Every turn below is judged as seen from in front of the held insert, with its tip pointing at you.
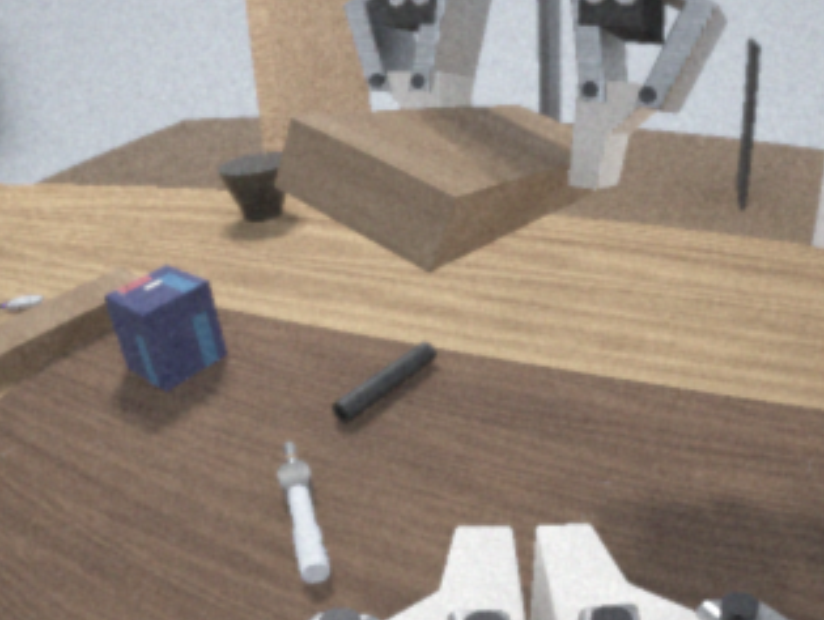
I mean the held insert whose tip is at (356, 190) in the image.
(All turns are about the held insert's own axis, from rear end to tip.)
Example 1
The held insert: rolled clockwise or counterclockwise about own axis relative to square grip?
clockwise
